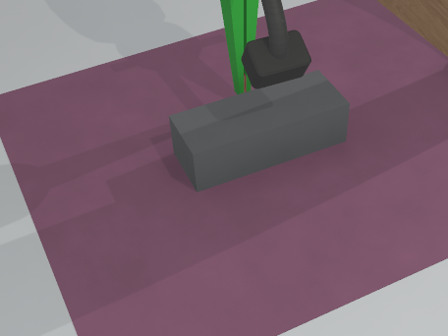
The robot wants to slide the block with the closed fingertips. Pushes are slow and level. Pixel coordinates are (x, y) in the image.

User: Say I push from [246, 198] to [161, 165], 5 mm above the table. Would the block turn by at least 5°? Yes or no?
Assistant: Yes
